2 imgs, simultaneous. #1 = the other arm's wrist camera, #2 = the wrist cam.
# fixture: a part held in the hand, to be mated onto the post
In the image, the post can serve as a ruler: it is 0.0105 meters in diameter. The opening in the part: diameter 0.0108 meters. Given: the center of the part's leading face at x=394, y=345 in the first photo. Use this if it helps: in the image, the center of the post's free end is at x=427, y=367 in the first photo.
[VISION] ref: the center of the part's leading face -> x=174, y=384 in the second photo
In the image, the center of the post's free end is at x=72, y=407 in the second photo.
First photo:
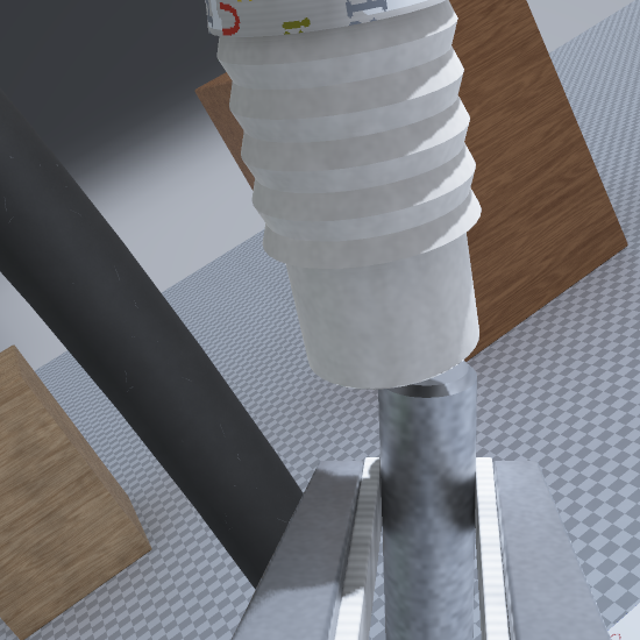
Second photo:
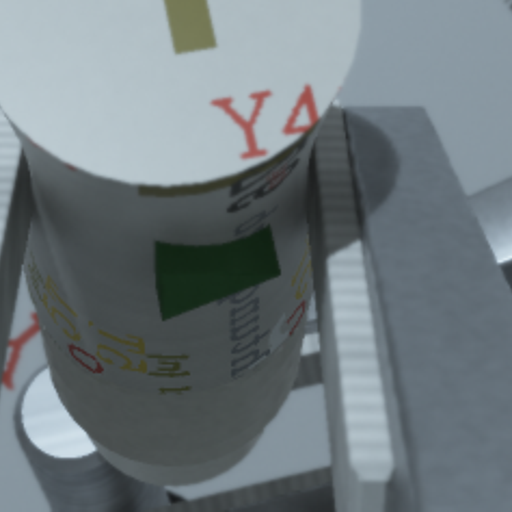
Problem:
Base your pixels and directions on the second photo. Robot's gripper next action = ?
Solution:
Swing the part's back end 4° left and 8° to the far side, pivoting on its leading end. Shift the part 9 mm left and 4 mm to the far side. Then slide it straight on.
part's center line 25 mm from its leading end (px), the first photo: x=345, y=77
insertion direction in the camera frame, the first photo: [0.00, 0.92, 0.38]
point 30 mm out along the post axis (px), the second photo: x=3, y=237
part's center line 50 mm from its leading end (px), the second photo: x=168, y=116
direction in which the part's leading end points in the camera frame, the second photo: [0.00, 0.54, 0.84]
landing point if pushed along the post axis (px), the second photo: x=183, y=416
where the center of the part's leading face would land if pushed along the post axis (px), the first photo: x=395, y=407
